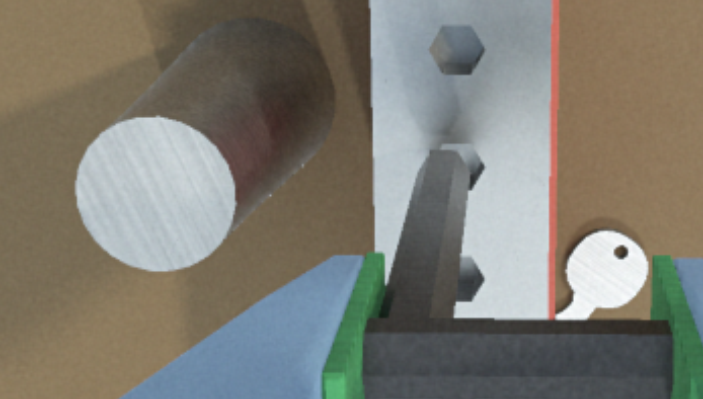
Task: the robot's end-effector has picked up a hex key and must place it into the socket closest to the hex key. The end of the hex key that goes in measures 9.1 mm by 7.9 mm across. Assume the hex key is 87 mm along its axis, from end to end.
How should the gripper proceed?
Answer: Shift the hex key 2 mm to the right and 1 mm toward the bottom of the picture. Then push it straight in.

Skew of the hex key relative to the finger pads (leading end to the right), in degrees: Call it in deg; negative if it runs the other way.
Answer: -1

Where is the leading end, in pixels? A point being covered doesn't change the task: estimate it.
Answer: (444, 171)

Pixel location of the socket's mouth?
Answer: (457, 167)

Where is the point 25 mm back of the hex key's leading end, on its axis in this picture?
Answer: (436, 212)

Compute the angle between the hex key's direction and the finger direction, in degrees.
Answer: 1

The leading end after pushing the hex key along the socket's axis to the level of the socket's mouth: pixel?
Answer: (446, 161)

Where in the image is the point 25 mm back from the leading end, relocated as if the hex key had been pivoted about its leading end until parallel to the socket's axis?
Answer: (435, 212)
